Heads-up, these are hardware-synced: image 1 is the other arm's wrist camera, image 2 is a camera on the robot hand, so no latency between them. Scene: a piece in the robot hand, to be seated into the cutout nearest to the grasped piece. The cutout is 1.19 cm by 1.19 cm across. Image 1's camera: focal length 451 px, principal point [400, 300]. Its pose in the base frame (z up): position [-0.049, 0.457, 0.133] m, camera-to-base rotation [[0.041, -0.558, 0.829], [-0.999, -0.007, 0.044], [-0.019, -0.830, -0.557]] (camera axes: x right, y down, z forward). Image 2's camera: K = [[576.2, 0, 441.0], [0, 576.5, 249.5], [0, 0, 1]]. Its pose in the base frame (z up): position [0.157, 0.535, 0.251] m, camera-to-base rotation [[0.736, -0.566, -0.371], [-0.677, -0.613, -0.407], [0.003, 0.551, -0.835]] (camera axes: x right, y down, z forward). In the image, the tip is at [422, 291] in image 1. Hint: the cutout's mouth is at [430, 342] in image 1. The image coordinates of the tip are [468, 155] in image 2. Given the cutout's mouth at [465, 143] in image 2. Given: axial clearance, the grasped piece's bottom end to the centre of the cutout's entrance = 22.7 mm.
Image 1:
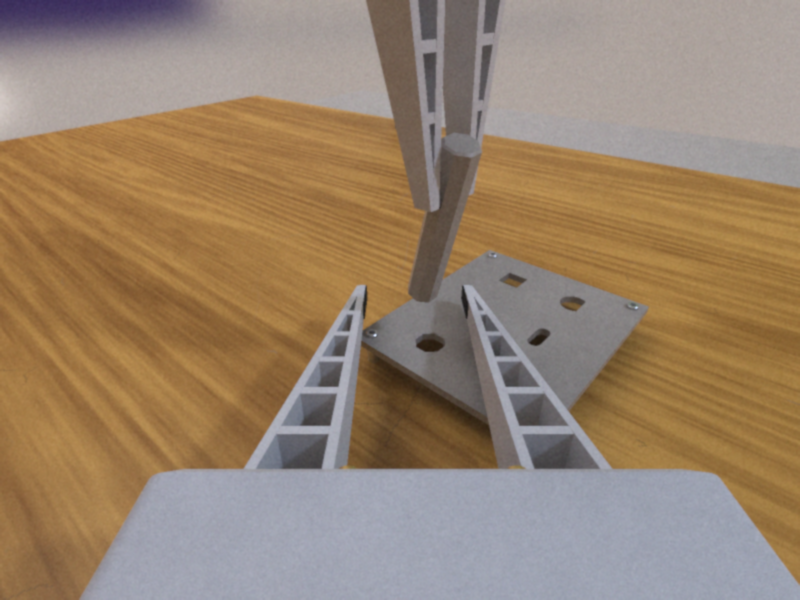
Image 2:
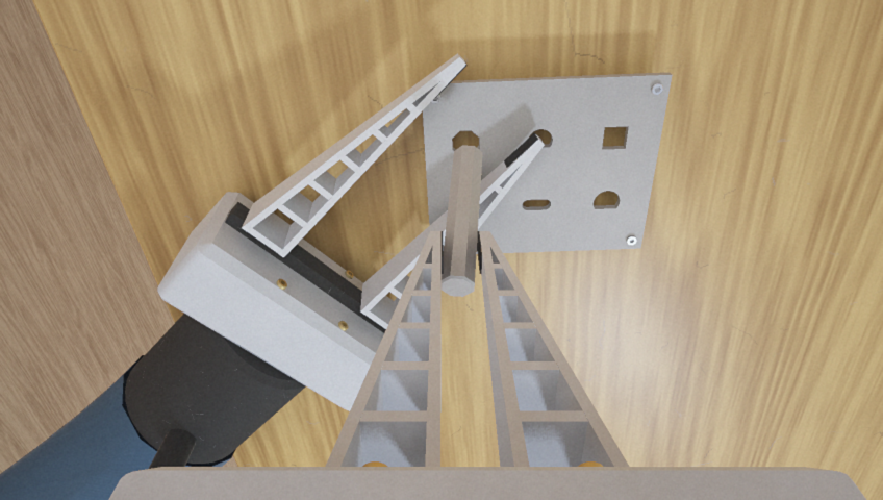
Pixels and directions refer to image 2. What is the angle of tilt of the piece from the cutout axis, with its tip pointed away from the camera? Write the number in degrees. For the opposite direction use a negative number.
-17
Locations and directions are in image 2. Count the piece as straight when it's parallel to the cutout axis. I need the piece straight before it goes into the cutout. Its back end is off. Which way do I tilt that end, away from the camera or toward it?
Toward the camera.
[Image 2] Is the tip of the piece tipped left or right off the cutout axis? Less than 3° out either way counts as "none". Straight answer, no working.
right
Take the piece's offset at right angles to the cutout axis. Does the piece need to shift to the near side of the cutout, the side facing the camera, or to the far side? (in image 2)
far
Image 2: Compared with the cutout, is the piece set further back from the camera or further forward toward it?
Further forward
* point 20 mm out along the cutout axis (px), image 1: [430, 302]
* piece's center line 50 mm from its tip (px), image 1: [450, 187]
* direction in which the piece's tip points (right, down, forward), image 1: [-0.14, 0.63, 0.76]
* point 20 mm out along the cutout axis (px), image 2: [467, 163]
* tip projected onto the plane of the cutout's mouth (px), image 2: [466, 133]
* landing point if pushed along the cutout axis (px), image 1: [421, 337]
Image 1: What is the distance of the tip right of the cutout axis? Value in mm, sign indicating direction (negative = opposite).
-3.5
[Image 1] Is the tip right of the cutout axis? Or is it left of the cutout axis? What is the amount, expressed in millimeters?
left, 3.5 mm
